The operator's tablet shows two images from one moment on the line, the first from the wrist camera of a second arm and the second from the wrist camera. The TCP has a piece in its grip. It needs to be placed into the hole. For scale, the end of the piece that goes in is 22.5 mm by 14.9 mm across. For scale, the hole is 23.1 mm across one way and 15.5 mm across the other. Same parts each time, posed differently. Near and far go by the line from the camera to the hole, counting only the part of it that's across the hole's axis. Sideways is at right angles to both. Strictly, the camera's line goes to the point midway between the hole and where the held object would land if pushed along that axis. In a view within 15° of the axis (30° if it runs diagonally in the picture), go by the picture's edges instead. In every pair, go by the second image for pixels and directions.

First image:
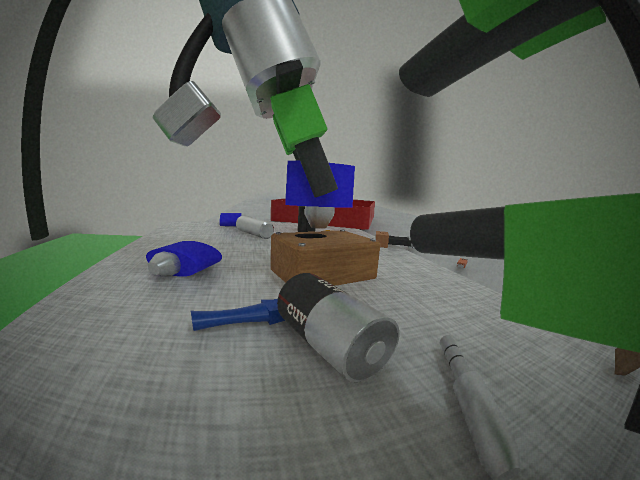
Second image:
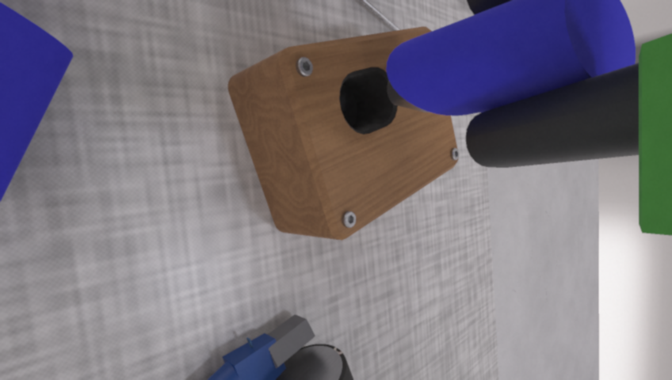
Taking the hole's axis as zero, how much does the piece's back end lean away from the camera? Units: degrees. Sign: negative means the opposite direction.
0
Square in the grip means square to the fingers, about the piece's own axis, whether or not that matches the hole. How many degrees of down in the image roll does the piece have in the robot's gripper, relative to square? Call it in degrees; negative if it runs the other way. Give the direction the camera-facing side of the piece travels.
+9
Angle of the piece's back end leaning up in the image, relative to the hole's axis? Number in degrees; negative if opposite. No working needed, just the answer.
0
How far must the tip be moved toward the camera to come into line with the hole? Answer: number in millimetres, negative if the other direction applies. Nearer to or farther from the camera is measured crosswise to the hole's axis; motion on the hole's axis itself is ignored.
+6.1
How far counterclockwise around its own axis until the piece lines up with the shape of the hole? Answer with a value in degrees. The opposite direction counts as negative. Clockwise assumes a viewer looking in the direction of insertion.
+13
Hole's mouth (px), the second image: (370, 100)
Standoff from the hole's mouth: 6.1 mm

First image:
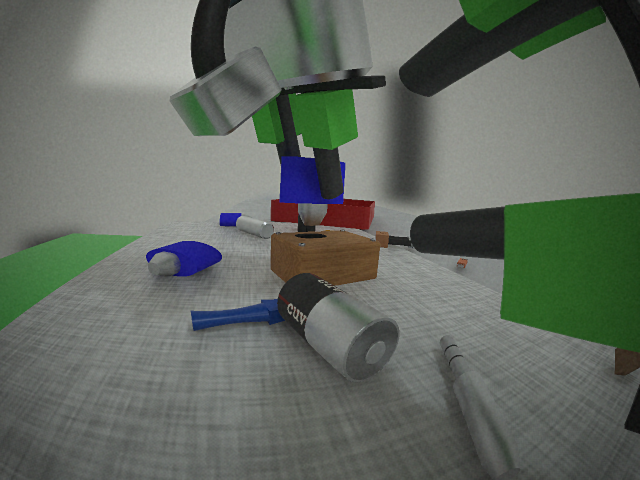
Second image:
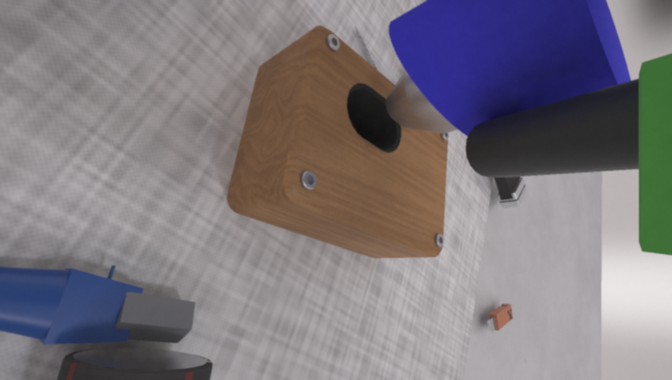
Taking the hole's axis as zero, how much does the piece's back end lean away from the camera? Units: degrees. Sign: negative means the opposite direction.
0
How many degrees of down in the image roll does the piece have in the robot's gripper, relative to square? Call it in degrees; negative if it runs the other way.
-19
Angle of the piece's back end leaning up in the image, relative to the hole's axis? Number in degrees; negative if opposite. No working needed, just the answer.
0
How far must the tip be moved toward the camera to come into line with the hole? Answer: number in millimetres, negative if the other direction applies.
+0.1
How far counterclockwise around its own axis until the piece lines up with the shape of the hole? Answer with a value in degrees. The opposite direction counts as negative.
0
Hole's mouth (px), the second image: (376, 118)
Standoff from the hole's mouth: 8.2 mm

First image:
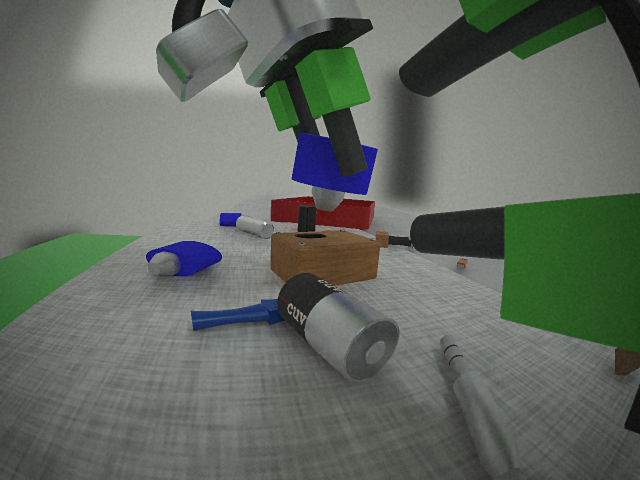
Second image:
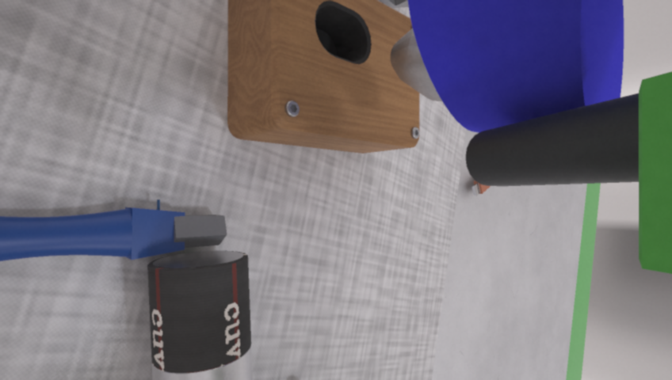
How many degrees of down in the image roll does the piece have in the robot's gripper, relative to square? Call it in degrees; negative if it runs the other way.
-30
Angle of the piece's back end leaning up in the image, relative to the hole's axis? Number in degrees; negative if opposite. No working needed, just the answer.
-13
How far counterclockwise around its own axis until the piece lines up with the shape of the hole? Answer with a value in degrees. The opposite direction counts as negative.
+30
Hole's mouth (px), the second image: (345, 33)
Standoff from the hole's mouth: 21.7 mm

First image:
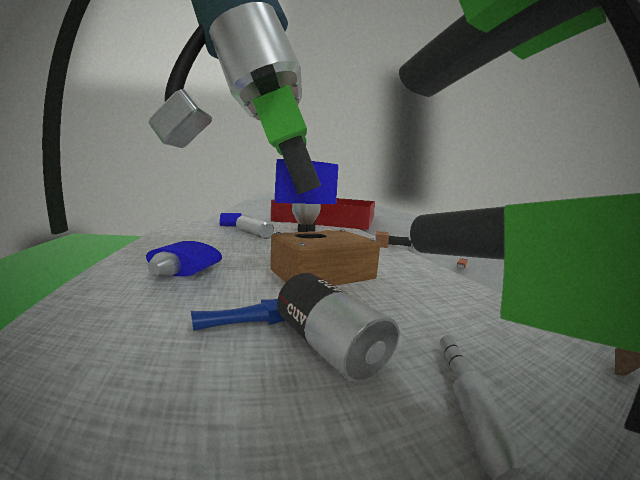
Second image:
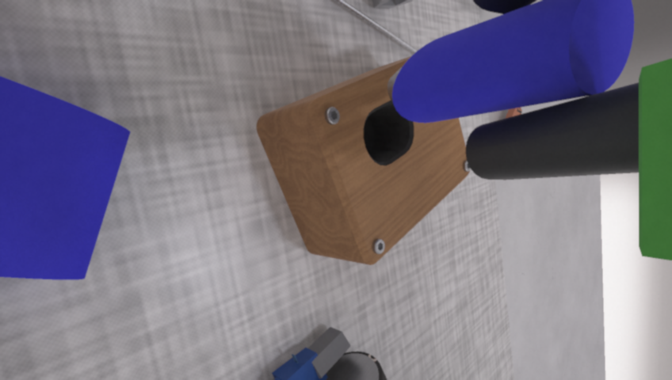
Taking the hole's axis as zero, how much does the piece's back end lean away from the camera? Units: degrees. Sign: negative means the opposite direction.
0
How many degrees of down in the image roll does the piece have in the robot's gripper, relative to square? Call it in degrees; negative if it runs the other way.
+25
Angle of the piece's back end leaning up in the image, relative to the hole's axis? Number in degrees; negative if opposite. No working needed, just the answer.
0
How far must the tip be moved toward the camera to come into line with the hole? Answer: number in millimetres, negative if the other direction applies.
-1.2
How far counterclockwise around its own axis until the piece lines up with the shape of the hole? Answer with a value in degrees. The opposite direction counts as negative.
+2
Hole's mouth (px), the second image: (390, 132)
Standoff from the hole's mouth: 7.3 mm

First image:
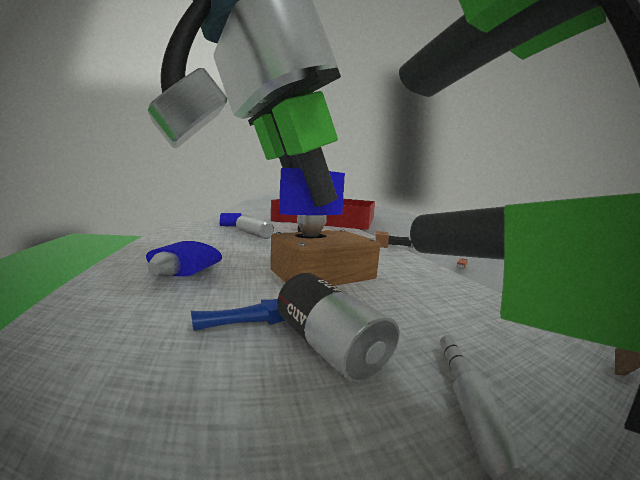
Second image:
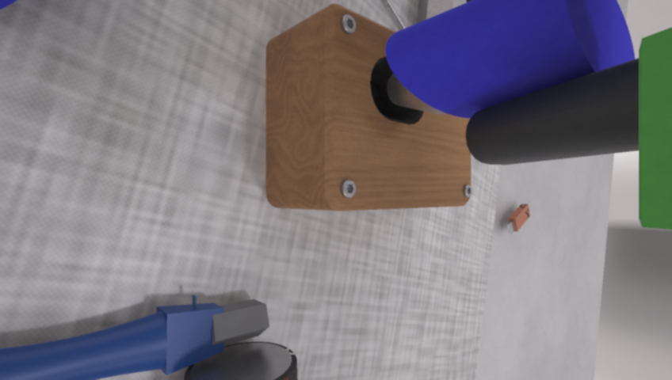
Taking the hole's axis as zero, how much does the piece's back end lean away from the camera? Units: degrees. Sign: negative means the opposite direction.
0
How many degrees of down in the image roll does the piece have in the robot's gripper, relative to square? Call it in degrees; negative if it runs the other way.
0
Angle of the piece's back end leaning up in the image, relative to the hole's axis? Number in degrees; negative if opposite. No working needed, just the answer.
0
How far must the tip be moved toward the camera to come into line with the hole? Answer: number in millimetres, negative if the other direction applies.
0.0
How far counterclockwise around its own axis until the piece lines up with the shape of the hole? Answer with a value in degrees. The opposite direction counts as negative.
0
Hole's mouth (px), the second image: (400, 91)
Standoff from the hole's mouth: 0.1 mm

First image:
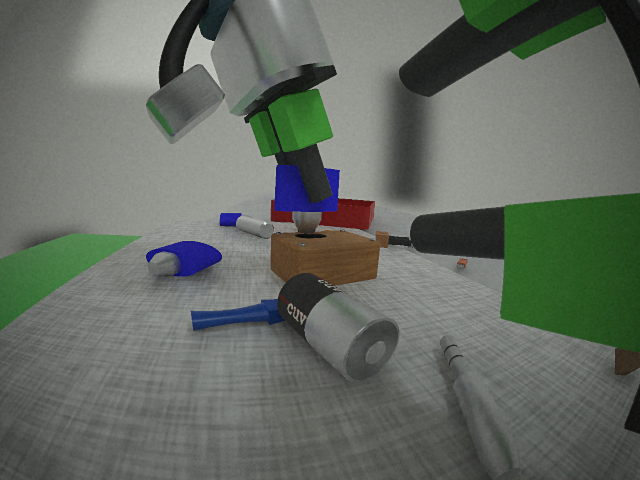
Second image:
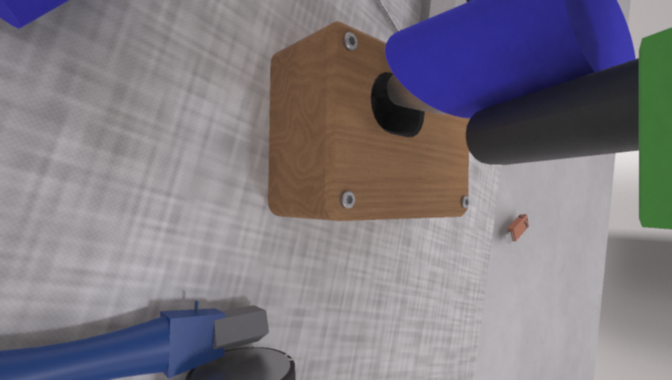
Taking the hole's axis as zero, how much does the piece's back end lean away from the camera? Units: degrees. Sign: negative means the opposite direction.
0
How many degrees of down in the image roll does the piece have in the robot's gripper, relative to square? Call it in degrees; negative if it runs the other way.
0
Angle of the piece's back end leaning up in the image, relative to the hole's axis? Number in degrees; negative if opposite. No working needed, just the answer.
0
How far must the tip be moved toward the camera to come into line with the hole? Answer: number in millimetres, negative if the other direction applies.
-1.3
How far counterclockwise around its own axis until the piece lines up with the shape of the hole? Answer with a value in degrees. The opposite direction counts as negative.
-1
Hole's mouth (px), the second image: (399, 105)
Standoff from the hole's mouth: 2.3 mm
